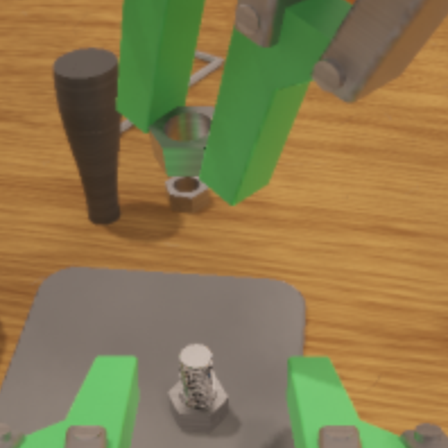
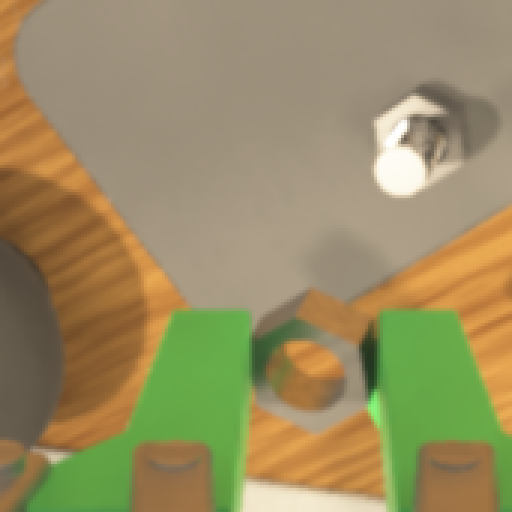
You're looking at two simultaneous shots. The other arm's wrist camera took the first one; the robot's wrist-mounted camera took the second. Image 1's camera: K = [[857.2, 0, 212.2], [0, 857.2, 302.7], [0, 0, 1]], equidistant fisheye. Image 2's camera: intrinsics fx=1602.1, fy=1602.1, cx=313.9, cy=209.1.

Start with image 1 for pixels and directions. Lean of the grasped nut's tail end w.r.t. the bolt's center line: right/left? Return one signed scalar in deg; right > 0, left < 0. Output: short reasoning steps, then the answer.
Leading end at (192, 155)
10 mm back along its center line: (185, 112)
If it were straight, that would be at (190, 109)
The difference has a component of 4.6 px left
At about 5.62 px/mm, that's 4.6 / 5.62 = 0.8 mm
Its tail end leans asin(0.8 / 10) = 5° that way, so its leading end points right
Answer: -5

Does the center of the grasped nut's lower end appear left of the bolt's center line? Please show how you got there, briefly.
Leading end at (192, 155), bolt at (195, 355)
Gap along the axis ≈ 57.5 mm
Pushed straight on, it lands at (202, 364)
Its miss has a component of 6.2 px right
Scale that way ≈ 4.32 px/mm
Offset = 6.2 / 4.32 = 1.4 mm
Answer: no

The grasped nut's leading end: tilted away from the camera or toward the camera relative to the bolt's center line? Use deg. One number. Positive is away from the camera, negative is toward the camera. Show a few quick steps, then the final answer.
If it were straight, the grasped nut would be seen about 56° from end-on
It's seen about 53° from end-on
Its tail end leans 56 - 53 = 3° toward the camera, so its leading end points away from the camera
Answer: 3

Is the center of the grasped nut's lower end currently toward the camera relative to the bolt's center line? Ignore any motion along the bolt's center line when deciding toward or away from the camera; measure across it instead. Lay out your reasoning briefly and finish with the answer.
Image 1: leading end at (192, 155), bolt at (195, 355)
Image 2: leading end at (322, 345), bolt at (400, 171)
Let g be the gap along the axis, d the offset away from image 1's camera, and s the offset to the right in image 1
s ≈ 1.4 mm
In image 1 it looks 36.8 mm out along the axis: 0.68 g + 0.74 d = 36.8
In image 2 it looks 3.2 mm across the axis (right is positive): -0.97 d + 0.22 s = 3.2
Solving: g = 57.4 mm, d = -3.0 mm
Answer: yes
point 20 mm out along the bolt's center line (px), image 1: (192, 293)
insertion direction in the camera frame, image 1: [0.02, 0.72, 0.69]
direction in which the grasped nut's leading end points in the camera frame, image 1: [0.10, 0.67, 0.74]
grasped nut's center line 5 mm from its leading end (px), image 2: (310, 368)
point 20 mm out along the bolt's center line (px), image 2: (369, 219)
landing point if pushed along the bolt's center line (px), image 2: (421, 179)

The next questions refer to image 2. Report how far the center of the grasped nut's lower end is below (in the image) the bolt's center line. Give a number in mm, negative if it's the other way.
0.9
